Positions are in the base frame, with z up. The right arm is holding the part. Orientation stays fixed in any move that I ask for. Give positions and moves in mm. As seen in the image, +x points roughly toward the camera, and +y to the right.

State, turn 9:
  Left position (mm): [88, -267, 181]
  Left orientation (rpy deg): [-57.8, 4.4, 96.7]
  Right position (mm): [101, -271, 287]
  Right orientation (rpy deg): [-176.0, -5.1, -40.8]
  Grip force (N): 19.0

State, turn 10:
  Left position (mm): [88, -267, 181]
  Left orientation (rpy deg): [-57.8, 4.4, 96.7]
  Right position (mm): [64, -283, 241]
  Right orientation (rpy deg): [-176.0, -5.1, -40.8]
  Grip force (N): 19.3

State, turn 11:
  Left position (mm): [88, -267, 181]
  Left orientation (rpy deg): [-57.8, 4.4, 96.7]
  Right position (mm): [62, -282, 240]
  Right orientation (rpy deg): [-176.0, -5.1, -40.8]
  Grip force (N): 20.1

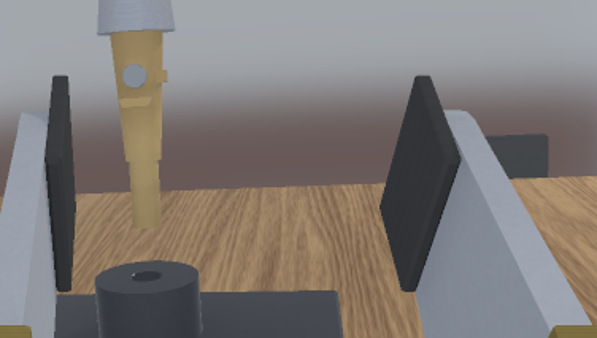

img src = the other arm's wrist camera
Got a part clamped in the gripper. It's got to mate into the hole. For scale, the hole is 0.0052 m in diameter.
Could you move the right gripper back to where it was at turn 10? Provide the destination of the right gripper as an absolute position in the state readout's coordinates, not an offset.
[64, -283, 241]
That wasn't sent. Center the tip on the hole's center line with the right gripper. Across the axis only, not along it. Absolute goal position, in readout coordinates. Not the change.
[58, -283, 240]
